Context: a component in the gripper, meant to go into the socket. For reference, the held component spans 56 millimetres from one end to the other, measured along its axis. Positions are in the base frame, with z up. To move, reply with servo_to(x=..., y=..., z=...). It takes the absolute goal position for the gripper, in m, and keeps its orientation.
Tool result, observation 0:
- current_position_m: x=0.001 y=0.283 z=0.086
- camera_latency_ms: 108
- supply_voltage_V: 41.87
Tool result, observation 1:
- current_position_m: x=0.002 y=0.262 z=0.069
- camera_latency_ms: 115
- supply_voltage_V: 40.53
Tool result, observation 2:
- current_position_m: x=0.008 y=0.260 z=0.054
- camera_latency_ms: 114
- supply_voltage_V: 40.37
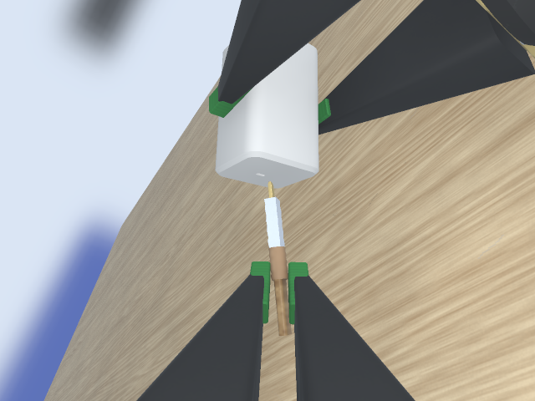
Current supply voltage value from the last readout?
40.37 V
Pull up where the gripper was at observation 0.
x=0.001 y=0.283 z=0.086
